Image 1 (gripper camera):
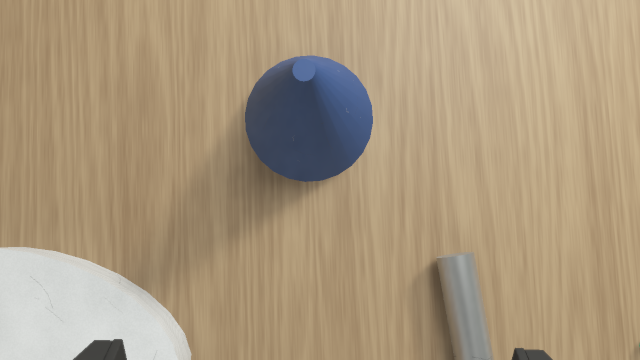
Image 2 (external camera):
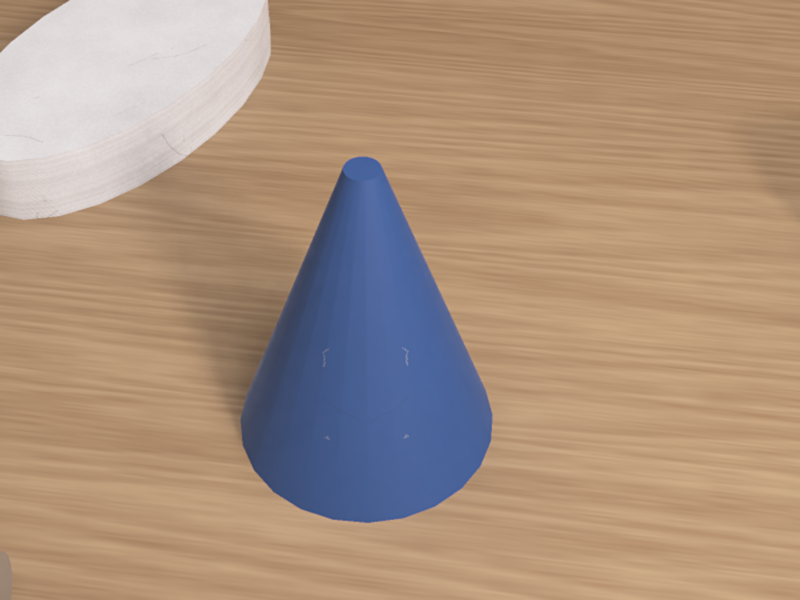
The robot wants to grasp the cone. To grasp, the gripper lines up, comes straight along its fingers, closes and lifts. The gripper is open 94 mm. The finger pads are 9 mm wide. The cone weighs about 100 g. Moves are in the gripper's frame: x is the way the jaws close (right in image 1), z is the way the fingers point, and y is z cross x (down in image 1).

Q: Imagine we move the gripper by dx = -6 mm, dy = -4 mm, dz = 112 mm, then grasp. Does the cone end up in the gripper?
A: No
